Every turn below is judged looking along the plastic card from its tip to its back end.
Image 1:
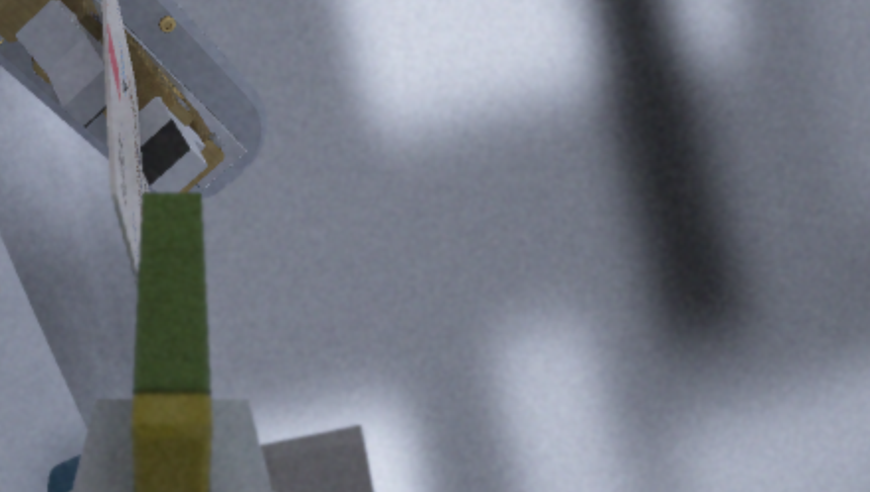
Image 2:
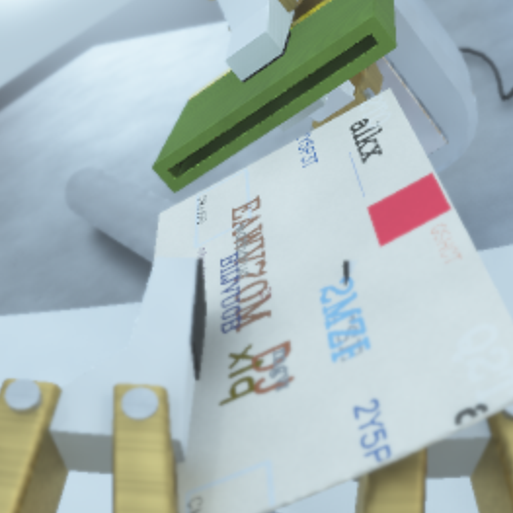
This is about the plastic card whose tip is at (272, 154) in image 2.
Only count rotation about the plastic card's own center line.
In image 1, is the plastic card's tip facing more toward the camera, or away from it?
toward
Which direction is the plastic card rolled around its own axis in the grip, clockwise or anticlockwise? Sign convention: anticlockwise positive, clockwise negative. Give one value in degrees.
-30
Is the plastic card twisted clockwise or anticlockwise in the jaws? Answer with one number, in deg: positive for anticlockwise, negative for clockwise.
-30
